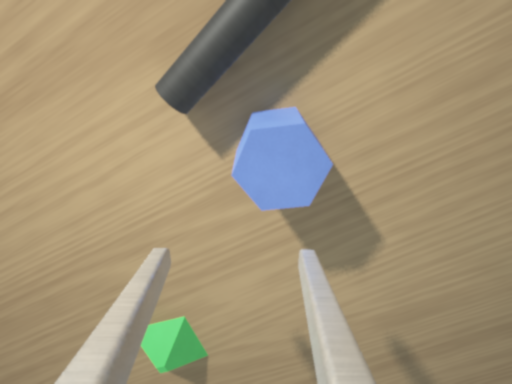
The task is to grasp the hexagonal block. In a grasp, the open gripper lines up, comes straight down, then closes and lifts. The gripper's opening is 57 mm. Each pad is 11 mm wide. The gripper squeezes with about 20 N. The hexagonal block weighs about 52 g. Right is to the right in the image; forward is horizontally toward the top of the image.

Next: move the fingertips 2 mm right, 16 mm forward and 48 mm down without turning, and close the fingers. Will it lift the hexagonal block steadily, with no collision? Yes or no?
No

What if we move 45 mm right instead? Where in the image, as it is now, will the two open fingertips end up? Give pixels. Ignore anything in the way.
(271, 256) and (400, 258)

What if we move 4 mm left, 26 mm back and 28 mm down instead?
(181, 261) and (282, 263)

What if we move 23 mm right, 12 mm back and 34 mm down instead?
(229, 235) and (331, 236)

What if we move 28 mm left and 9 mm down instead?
(115, 243) and (236, 244)
